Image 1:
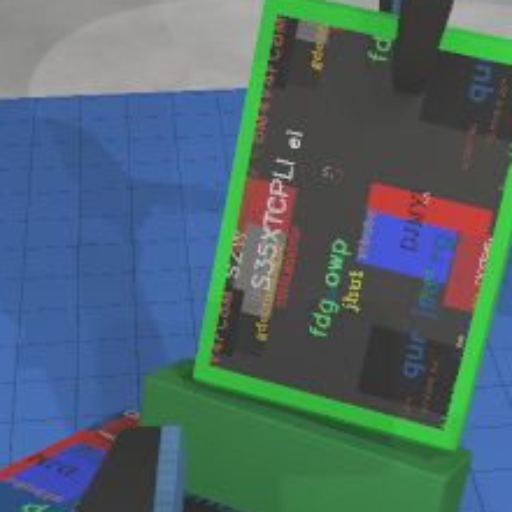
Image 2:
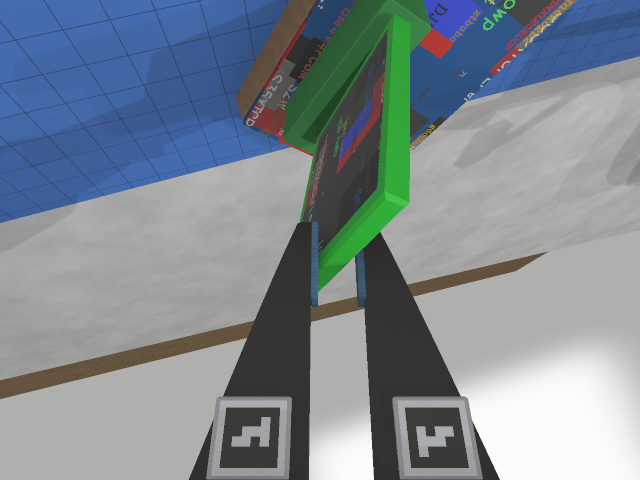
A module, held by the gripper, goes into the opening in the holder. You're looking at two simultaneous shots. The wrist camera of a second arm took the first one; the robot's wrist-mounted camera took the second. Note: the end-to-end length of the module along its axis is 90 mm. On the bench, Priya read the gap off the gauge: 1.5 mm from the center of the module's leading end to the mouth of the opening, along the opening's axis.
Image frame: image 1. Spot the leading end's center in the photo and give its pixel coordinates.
(323,415)
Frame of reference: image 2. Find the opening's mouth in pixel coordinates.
(348,91)
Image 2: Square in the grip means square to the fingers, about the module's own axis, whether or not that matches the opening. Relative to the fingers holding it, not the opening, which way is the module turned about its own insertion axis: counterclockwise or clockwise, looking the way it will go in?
Clockwise
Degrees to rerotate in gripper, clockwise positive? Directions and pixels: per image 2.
-26°
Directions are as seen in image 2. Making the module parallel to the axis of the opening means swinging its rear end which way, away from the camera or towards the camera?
away
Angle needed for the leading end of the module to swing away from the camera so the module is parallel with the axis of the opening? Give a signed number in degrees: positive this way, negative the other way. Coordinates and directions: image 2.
-4
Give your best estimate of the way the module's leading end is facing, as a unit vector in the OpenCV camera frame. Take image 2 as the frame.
[0.13, -0.78, 0.61]
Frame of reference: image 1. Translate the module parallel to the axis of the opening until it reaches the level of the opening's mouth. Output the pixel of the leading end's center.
(322,420)
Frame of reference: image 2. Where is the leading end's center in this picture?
(357,87)
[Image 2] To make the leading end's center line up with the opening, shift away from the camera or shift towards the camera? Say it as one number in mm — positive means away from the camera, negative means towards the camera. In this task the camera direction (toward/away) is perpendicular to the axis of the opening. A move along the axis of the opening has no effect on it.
2.9
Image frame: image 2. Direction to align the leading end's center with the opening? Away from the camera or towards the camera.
away
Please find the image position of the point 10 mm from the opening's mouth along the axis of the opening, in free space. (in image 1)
(313,374)
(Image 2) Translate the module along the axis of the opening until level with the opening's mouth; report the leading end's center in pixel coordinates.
(357,84)
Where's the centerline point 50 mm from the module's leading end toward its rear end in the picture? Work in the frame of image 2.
(346,169)
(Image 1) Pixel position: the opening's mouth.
(306,413)
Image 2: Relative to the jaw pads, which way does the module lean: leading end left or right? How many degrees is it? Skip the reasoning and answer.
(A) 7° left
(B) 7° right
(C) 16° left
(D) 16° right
B
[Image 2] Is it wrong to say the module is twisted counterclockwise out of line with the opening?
No
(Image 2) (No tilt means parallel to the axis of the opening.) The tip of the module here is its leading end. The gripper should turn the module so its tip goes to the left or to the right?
So the tip goes to the left.
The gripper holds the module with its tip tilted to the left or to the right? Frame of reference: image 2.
The tip is tilted to the right.
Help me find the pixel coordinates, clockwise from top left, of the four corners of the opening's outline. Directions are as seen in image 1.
(179,377), (195,369), (439,450), (428,460)
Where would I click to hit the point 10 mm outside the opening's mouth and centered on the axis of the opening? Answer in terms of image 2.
(349,107)
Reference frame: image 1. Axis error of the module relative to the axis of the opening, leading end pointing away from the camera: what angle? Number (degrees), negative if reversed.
-8
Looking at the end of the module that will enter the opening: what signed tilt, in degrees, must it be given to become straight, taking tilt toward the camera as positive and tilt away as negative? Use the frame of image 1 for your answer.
-8°
